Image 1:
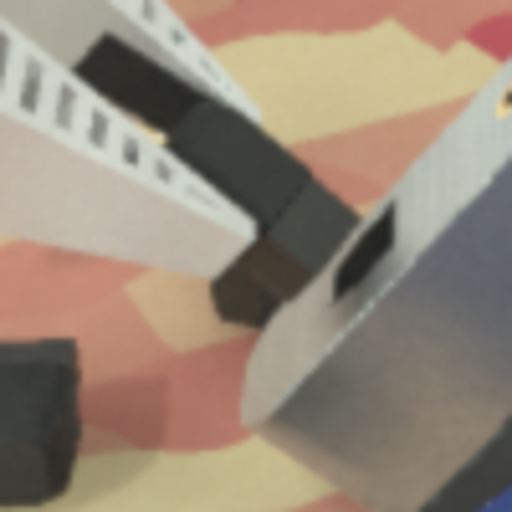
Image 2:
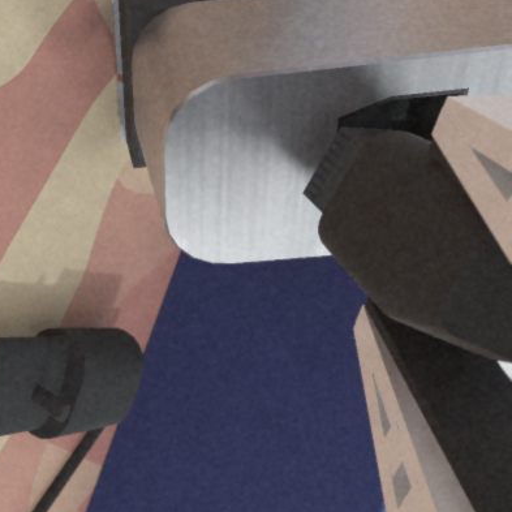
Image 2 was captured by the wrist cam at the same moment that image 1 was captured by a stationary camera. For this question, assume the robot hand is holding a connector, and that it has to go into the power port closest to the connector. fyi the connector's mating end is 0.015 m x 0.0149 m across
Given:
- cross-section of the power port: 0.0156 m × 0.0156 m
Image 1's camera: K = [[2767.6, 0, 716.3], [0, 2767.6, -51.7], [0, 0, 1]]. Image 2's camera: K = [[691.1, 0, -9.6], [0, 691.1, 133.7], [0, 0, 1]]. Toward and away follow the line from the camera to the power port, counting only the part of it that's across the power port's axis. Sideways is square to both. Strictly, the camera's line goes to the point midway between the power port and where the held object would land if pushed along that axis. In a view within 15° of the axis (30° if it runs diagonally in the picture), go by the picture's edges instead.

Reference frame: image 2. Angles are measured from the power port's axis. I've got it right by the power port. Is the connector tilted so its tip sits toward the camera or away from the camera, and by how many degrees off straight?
Tip away from the camera, 11°
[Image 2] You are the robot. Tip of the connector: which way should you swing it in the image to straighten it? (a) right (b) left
a
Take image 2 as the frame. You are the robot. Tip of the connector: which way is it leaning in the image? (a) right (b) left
b
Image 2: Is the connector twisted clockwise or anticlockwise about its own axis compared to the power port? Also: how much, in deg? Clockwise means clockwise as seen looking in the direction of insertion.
clockwise, 29°
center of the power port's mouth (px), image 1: [364, 254]
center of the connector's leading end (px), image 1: [322, 266]
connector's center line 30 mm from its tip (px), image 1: [183, 149]
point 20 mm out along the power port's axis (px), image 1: [269, 187]
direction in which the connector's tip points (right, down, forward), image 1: [0.75, 0.65, 0.10]
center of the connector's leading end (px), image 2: [369, 180]
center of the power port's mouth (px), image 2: [395, 147]
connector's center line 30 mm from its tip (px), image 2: [505, 282]
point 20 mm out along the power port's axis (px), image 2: [475, 233]
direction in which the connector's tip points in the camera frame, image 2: [0.08, -0.27, 0.96]
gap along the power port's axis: 5 mm
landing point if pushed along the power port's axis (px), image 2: [355, 163]
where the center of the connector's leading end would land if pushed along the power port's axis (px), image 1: [344, 281]
